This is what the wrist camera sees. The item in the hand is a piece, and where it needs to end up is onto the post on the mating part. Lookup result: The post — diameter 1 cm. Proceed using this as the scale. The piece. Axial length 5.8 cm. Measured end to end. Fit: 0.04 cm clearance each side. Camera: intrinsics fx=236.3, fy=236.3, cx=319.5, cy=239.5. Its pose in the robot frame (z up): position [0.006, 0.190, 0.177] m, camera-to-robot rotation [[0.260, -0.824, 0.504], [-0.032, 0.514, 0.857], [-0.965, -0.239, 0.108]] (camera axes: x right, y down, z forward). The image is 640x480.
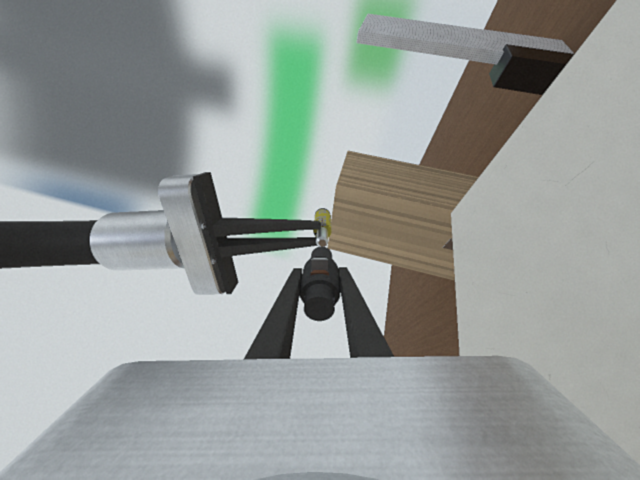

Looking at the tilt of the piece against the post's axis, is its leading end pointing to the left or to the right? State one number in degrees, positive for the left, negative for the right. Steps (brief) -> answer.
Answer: Leading end at (321, 255)
50 mm back along its center line: (319, 299)
If it were straight, that would be at (320, 299)
The difference has a component of 1.1 px to the left
At about 1.8 px/mm, that's 1.1 / 1.8 = 0.6 mm
Its back end leans asin(0.6 / 50) = 1° that way, so its leading end points to the right
=> -1
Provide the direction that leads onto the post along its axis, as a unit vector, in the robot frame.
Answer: [0.81, 0.56, 0.18]
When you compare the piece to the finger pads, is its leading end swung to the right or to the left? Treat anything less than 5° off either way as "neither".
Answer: neither
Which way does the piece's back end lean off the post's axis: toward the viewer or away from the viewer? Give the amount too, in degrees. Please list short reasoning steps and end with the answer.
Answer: If it were straight, the piece would be seen about 29° from end-on
It's seen about 29° from end-on
Its back end leans 29 - 29 = 0°
=> 0°
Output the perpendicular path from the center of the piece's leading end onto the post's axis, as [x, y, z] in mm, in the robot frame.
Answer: [0.1, 0.0, -0.2]
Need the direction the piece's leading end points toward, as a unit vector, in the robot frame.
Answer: [0.81, 0.56, 0.17]
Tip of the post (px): (322, 242)
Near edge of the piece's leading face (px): (321, 246)
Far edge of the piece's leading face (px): (321, 264)
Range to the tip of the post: 19.6 cm
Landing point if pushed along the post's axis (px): (321, 242)
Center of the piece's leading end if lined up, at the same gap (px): (321, 255)
